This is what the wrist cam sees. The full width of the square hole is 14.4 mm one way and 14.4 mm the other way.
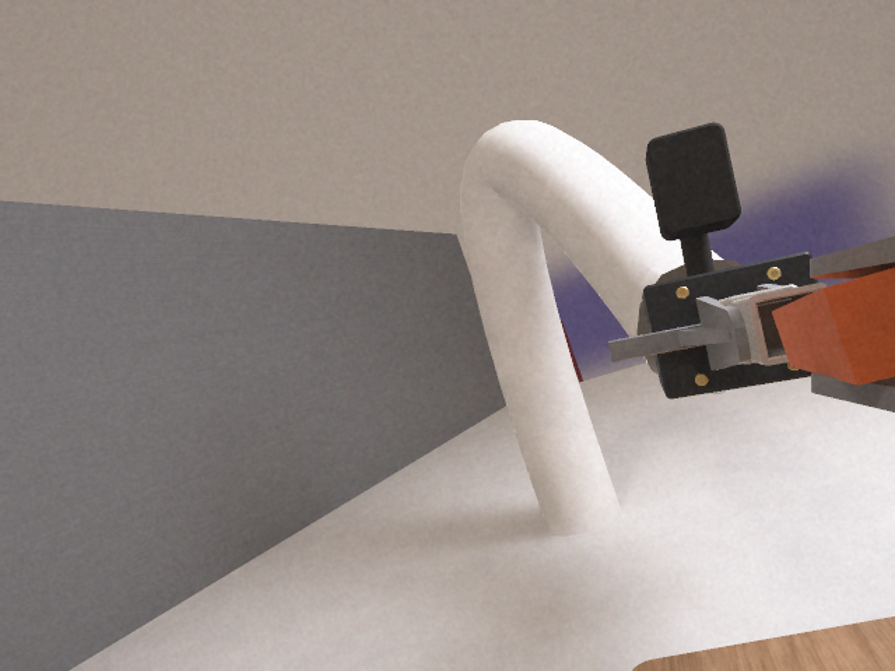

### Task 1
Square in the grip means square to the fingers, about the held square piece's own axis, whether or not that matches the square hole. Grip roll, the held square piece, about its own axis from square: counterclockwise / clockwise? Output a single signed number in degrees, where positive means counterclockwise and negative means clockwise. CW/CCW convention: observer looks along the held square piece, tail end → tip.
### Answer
16

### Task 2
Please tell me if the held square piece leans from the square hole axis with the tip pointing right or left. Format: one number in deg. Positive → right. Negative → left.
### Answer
6

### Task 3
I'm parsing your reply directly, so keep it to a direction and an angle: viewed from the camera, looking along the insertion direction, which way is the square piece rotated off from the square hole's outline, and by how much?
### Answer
counterclockwise 5°

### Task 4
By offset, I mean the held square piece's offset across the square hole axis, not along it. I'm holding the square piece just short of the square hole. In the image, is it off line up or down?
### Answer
down

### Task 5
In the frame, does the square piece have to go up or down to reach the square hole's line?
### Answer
It has to go up in the frame.

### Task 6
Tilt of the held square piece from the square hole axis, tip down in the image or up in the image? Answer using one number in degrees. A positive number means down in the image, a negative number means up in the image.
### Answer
1

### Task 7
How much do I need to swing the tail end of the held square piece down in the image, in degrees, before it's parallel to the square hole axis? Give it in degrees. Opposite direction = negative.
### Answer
1

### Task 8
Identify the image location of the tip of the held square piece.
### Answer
(812, 330)

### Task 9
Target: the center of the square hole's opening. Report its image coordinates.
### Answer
(793, 324)

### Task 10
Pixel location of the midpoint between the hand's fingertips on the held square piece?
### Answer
(837, 325)

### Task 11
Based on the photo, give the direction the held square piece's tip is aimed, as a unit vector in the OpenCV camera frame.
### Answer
[0.38, 0.01, 0.92]

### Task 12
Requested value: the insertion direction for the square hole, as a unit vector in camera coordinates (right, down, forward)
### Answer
[0.29, -0.01, 0.96]

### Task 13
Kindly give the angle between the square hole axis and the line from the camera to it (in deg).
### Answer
12°

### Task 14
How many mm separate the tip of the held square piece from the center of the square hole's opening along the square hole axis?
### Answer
Unclear from nearly end-on: about 7 to 26 mm. A look from the side would settle it.

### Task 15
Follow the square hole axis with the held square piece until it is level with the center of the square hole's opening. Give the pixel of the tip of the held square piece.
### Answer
(800, 330)
